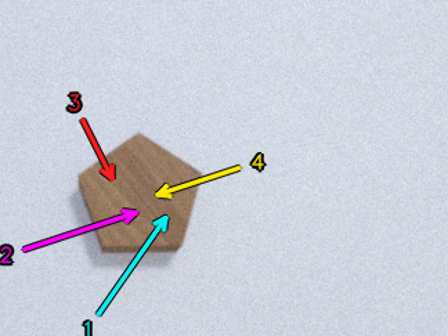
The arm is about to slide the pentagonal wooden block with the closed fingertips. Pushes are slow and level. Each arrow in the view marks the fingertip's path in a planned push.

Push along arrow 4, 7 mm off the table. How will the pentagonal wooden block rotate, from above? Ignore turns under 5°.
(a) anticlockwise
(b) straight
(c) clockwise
b
